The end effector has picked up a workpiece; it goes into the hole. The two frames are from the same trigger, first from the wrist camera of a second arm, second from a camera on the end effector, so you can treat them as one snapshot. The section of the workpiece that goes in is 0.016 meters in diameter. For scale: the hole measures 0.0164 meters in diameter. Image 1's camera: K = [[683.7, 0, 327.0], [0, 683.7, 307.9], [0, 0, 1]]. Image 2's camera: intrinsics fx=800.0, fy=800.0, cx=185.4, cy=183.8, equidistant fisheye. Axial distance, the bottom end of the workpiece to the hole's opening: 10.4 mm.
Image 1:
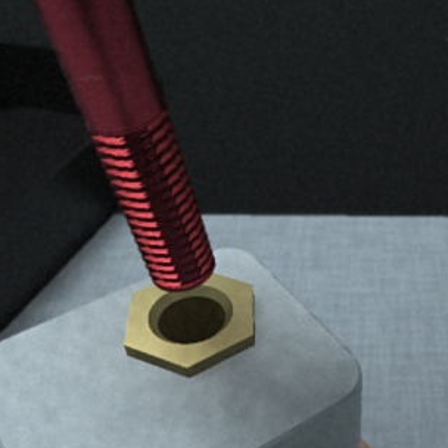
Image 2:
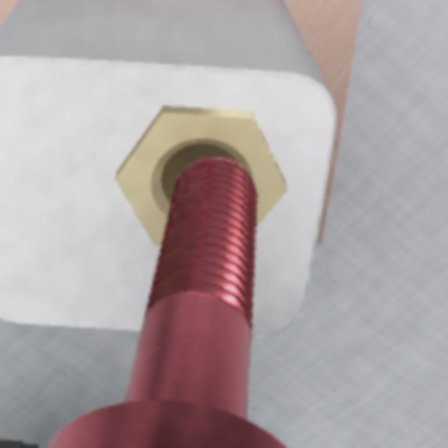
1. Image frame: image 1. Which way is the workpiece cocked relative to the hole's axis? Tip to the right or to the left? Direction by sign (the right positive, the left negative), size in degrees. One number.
6

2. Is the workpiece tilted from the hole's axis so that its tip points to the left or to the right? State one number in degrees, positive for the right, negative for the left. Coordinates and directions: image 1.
6

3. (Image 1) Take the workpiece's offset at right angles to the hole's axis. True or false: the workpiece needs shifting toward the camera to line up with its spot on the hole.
True

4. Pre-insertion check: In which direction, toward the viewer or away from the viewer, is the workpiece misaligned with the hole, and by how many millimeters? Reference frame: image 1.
Away from the viewer, 4.1 mm

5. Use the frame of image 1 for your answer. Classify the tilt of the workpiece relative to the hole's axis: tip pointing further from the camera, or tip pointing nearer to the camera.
further

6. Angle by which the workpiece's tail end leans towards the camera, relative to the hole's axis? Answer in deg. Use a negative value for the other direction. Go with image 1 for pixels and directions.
2
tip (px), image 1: (183, 269)
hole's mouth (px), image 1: (190, 313)
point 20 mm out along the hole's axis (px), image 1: (176, 249)
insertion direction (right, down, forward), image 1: [0.02, 0.71, 0.70]
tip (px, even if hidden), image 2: (215, 193)
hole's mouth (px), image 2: (202, 184)
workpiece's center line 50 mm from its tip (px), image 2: (190, 371)
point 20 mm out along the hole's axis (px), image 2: (205, 237)
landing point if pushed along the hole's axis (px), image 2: (213, 168)
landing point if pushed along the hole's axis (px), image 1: (190, 301)
